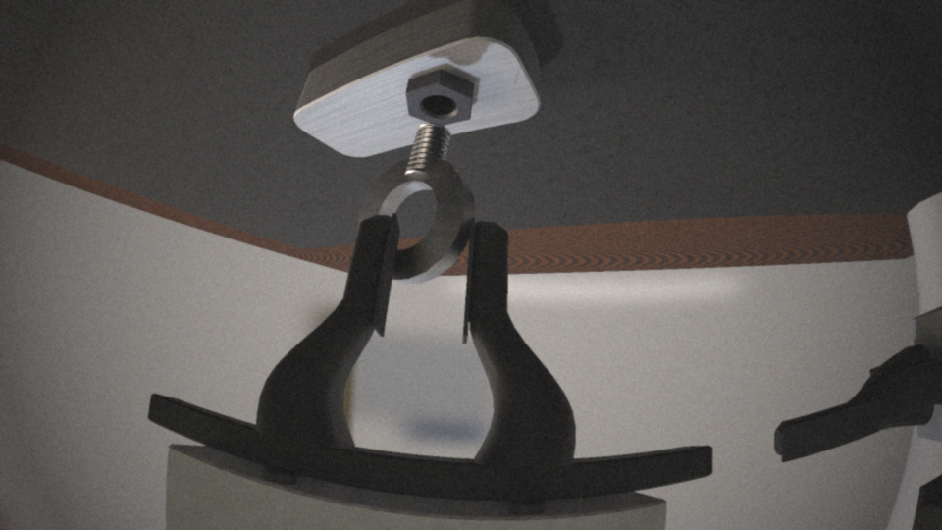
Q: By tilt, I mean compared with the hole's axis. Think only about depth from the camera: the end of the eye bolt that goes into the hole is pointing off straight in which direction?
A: Toward the camera

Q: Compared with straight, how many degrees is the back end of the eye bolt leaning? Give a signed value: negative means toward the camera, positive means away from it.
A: +4°

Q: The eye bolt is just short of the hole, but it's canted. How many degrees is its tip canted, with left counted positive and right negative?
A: -7°

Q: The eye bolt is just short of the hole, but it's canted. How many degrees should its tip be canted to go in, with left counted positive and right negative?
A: +7°

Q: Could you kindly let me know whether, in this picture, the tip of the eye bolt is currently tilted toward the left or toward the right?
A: The tip is tilted toward the right.

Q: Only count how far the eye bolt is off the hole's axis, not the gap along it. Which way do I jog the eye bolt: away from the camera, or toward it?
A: away

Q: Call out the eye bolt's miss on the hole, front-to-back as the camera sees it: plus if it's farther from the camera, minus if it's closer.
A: -6 mm

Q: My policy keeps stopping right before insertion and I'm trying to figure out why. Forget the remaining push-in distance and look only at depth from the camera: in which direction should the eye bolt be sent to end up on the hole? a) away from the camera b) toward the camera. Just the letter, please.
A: a
